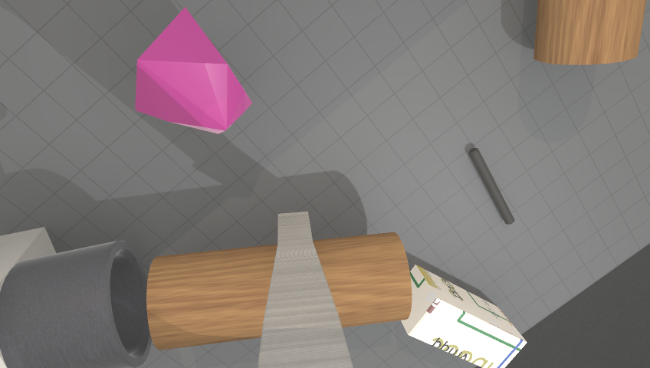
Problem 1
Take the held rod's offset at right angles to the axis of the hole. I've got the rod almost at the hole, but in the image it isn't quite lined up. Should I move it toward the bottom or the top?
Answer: top
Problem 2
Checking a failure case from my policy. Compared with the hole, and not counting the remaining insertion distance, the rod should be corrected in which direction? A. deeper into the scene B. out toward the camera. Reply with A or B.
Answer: B
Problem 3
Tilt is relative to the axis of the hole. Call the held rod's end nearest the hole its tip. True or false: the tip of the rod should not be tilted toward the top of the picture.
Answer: True
